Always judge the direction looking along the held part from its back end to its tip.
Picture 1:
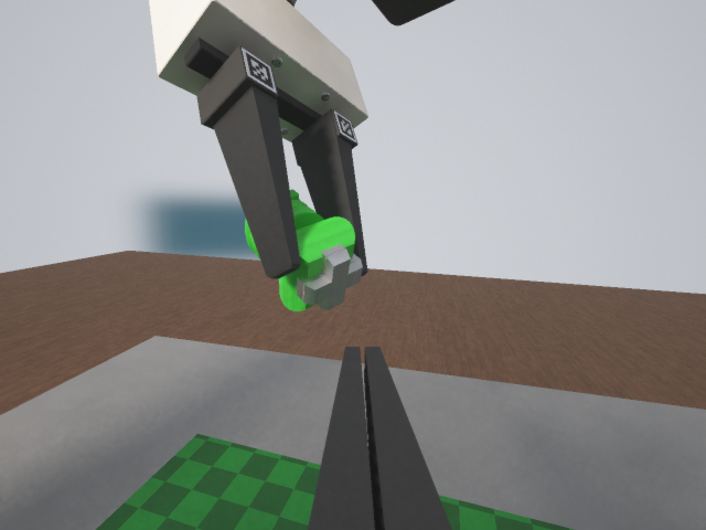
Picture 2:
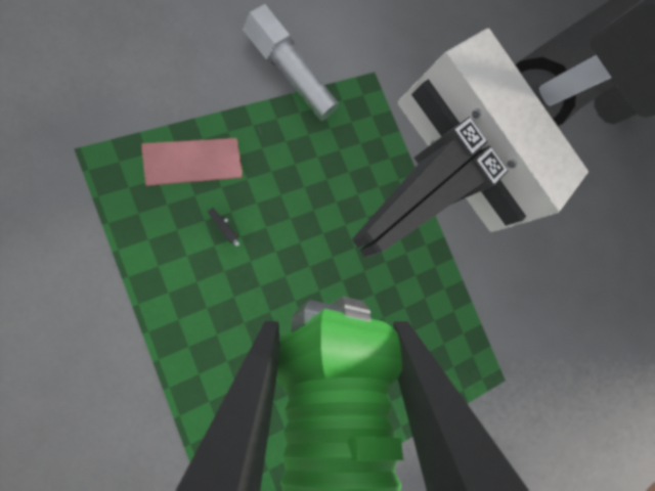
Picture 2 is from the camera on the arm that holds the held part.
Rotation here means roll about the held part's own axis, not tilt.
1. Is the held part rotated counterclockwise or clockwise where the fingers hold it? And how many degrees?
Clockwise, 30°
